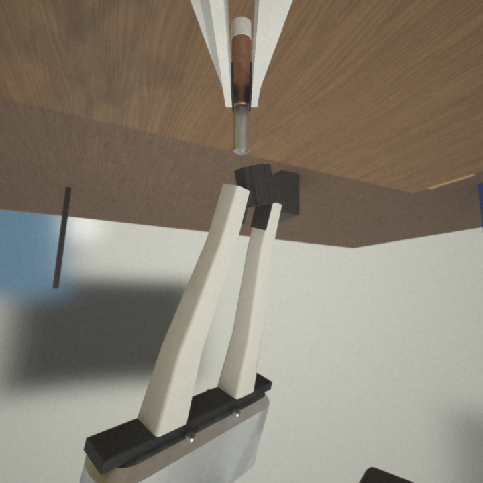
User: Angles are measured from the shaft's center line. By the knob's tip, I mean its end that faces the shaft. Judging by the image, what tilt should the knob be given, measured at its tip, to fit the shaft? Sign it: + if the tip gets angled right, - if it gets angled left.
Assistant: 10°
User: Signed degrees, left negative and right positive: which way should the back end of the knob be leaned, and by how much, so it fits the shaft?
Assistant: -10°
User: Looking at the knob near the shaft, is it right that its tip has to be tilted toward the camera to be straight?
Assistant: No
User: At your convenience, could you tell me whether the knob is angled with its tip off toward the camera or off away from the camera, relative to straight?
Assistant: Toward
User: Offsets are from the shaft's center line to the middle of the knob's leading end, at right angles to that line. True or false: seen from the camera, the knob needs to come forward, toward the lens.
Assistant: True
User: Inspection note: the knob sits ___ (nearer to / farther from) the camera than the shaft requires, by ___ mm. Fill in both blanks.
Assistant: Farther from, 3.3 mm
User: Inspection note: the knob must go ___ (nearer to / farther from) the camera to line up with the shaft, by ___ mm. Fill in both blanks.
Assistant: Nearer to, 3.3 mm
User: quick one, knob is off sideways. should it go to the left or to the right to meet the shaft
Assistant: to the left
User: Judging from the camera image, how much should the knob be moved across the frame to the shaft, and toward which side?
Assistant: 5.3 mm toward the left
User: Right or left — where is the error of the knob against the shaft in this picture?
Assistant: Right
